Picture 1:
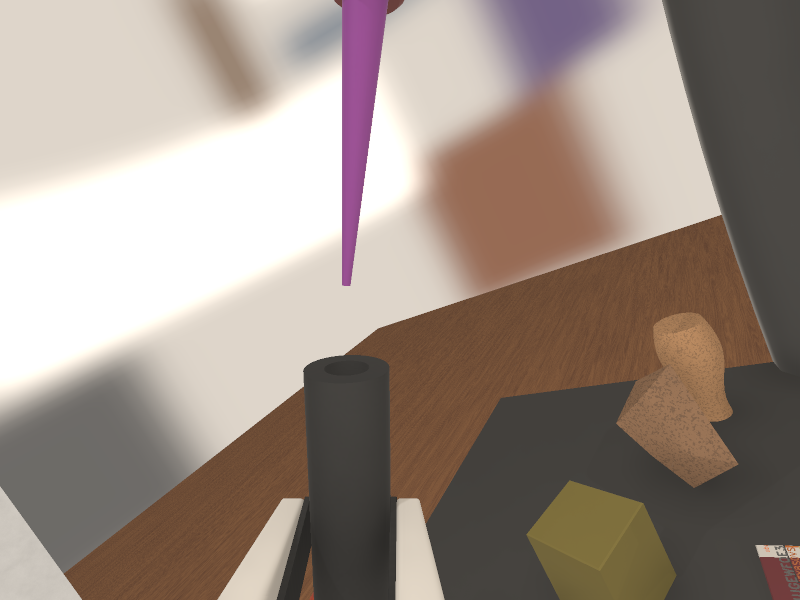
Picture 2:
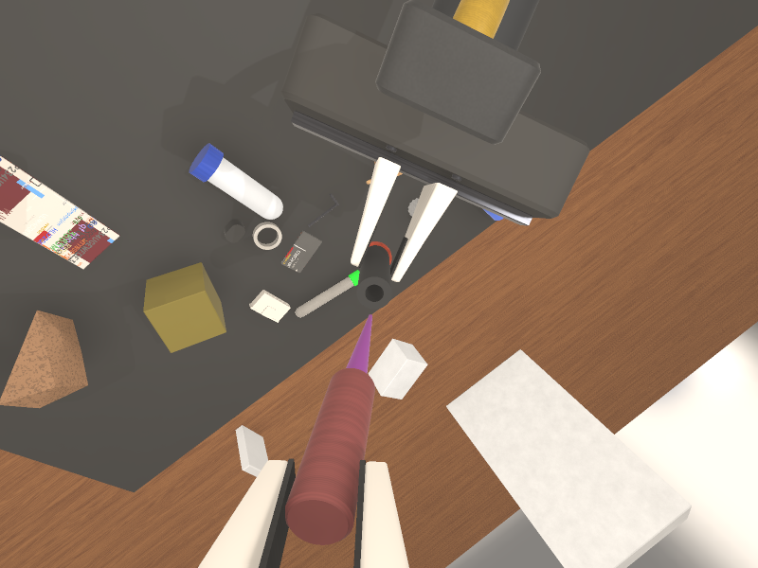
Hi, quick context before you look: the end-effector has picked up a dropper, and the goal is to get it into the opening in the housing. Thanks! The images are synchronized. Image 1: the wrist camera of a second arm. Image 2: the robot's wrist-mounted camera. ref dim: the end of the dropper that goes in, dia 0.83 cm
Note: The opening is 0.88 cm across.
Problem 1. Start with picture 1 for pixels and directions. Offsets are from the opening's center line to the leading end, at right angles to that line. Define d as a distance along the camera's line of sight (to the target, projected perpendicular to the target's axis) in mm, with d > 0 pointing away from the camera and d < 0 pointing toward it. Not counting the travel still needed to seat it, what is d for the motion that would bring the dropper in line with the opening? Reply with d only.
-4.4
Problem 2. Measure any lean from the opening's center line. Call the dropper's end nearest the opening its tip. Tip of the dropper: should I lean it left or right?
Right.
